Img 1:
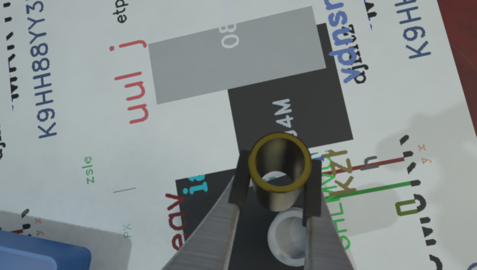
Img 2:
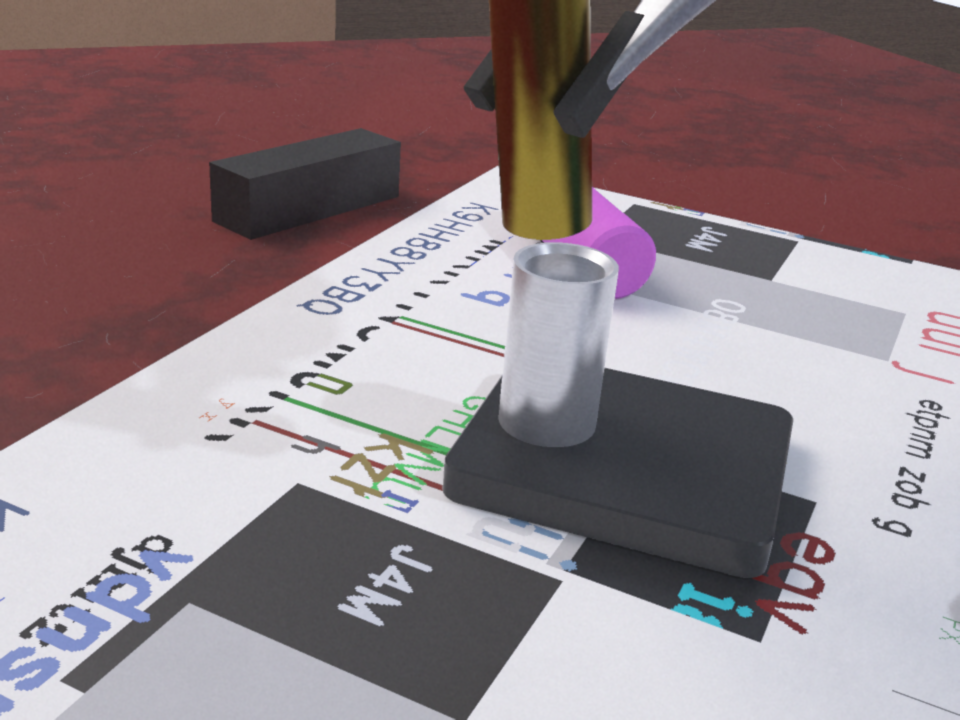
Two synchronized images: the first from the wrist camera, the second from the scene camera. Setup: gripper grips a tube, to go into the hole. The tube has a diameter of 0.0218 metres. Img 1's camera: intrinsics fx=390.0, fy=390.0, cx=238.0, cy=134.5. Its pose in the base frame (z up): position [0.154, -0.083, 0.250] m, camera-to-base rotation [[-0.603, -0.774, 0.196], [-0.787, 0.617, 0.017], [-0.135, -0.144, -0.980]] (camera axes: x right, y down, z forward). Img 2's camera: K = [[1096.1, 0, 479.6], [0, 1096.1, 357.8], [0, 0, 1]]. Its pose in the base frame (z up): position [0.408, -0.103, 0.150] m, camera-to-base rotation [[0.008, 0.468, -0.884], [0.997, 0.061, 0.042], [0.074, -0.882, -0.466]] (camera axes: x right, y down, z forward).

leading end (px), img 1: (276, 188)
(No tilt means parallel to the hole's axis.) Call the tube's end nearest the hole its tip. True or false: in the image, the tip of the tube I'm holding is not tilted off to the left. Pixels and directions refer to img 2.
True
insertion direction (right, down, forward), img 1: [0.13, 0.14, 0.98]
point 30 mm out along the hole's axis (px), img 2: (578, 155)
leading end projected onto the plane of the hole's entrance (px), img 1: (278, 189)
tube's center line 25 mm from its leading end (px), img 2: (543, 120)
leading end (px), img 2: (547, 219)
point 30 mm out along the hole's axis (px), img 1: (295, 245)
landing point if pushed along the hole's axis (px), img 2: (538, 299)
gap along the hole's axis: 21 mm
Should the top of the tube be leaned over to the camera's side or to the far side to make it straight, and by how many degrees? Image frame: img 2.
To the far side, 6 degrees.
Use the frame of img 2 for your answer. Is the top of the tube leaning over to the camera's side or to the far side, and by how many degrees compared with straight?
To the camera's side, 6 degrees.
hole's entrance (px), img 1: (294, 238)
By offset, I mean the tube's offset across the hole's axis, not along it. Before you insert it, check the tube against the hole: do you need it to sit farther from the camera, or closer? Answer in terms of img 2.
Farther
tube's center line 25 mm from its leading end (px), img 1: (277, 179)
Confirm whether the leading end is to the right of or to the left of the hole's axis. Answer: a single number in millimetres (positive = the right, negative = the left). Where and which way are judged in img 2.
-6
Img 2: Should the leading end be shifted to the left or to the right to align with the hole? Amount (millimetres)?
6 mm right
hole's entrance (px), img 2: (566, 262)
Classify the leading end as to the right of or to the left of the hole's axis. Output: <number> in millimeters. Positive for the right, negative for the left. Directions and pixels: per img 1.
-8
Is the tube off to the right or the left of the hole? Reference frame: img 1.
It's off to the left.
